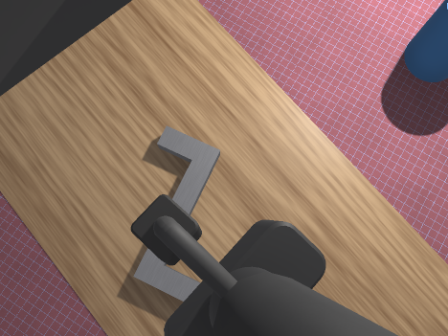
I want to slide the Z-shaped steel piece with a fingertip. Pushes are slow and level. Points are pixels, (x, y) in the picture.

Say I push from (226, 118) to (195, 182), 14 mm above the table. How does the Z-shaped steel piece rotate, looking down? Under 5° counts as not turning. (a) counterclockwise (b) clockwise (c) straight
c
